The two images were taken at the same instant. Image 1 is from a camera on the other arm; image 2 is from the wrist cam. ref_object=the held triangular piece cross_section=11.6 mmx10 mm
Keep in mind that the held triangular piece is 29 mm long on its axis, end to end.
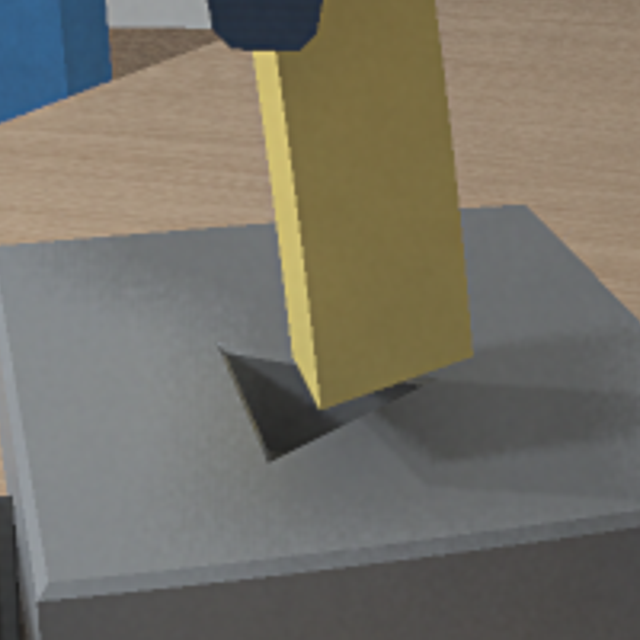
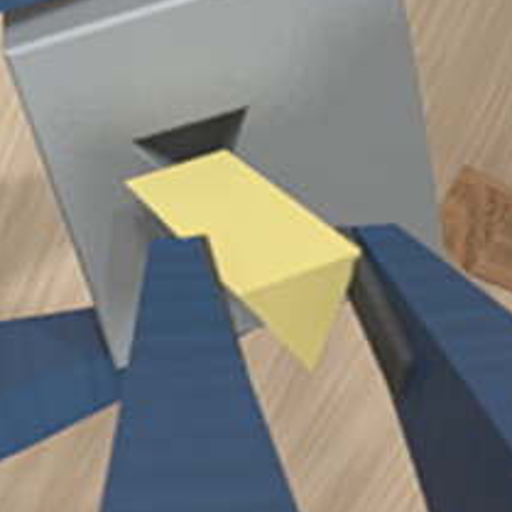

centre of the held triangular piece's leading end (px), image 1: [362, 372]
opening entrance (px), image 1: [307, 391]
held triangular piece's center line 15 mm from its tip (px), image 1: [332, 114]
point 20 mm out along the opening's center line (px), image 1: [317, 71]
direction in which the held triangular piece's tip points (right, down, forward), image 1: [0.16, 0.96, 0.24]
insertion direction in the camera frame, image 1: [0.06, 0.88, 0.48]
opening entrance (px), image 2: [199, 155]
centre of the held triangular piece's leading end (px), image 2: [181, 194]
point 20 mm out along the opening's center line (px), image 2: [232, 255]
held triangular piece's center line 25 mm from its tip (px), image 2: [284, 288]
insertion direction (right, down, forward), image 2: [-0.01, -0.45, 0.89]
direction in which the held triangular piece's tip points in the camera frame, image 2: [-0.22, -0.29, 0.93]
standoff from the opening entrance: 2.7 mm
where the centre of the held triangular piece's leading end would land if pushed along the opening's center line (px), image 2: [177, 182]
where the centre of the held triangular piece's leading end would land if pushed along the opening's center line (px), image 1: [359, 413]
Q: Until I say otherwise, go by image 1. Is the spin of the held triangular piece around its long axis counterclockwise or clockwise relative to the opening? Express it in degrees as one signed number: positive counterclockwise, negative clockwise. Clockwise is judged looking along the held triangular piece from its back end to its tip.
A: -6
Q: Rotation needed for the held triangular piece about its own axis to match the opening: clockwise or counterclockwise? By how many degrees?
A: counterclockwise, 6°
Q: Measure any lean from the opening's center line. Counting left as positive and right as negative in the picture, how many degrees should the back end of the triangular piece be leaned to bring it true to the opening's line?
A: -9°
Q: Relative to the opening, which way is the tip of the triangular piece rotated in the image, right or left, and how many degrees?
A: Right, 9 degrees
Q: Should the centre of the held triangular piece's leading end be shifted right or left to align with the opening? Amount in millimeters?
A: left, 3.2 mm
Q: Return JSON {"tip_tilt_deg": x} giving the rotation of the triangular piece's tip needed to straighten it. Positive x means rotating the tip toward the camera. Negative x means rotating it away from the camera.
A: {"tip_tilt_deg": -13}
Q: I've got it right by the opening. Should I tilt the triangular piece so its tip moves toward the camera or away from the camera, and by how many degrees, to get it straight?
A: Tip away from the camera, 13°
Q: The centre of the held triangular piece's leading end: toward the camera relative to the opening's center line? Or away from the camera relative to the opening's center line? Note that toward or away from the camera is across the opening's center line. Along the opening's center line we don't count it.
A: toward
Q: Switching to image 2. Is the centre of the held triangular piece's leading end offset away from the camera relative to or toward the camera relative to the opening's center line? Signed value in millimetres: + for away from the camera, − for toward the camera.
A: 2.3
